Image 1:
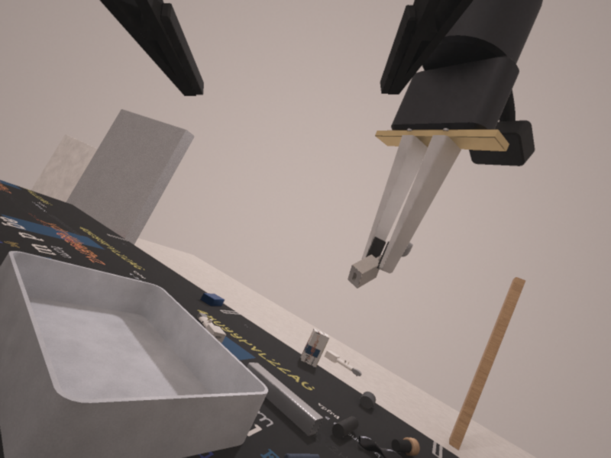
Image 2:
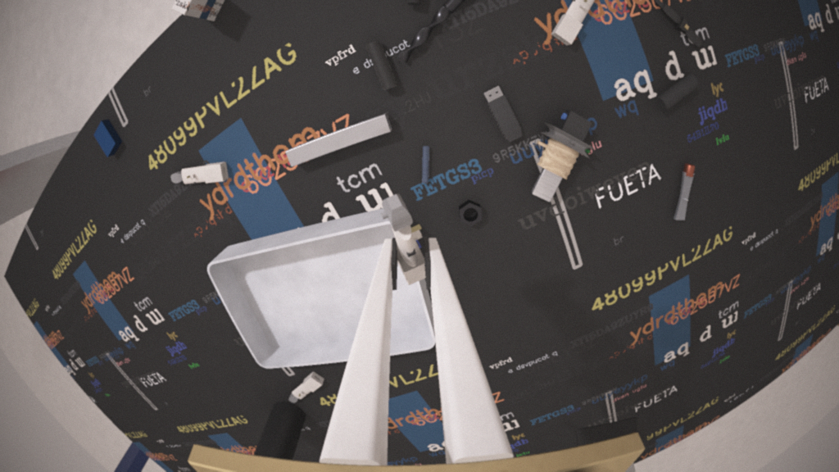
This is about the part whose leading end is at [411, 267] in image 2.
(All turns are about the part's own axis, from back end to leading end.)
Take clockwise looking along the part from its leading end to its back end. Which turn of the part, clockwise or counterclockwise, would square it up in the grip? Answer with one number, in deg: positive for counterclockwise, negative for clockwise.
23.1
